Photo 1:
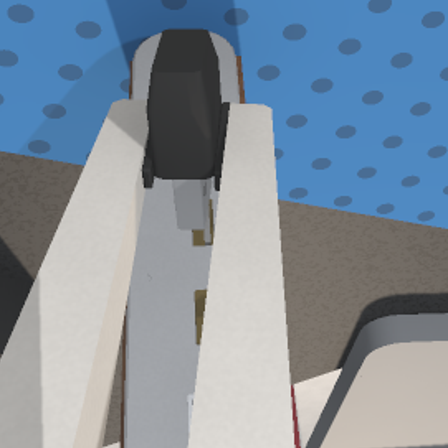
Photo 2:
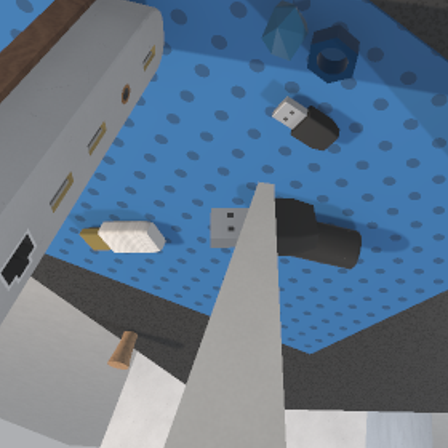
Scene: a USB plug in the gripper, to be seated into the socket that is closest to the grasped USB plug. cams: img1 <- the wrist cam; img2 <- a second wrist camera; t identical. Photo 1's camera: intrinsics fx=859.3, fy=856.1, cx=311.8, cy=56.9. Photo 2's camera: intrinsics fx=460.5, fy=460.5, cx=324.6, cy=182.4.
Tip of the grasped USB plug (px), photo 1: [195, 205]
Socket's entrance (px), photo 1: [207, 316]
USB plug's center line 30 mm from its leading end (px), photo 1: [181, 54]
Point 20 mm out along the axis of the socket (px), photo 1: [204, 266]
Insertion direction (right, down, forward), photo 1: [-0.06, 0.69, 0.72]
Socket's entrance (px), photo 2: [62, 191]
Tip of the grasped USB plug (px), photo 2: [210, 227]
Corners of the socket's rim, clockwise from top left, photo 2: [70, 170], [74, 181], [53, 213], [49, 203]
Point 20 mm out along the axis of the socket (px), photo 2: [132, 206]
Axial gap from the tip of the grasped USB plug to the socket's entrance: 44 mm
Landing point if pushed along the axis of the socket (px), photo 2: [58, 194]
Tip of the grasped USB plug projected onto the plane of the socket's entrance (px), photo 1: [203, 325]
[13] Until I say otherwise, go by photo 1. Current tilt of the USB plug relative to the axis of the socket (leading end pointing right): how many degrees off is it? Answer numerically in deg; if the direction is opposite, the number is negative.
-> 1
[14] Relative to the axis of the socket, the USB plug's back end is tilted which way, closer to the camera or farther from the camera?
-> Farther
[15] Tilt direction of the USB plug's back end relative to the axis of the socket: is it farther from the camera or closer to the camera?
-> Farther
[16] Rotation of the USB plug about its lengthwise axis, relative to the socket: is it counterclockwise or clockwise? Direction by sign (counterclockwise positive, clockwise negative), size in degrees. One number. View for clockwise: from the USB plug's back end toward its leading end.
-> -8
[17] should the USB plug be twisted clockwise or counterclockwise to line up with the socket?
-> counterclockwise
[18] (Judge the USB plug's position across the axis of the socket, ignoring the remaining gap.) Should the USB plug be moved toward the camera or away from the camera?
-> away from the camera
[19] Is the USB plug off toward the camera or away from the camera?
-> toward the camera
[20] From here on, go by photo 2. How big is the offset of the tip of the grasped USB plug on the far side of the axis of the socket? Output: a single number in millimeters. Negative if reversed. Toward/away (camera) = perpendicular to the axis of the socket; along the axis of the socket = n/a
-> -2
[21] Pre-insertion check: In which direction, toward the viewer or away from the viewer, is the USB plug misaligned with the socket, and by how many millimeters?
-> Toward the viewer, 2 mm
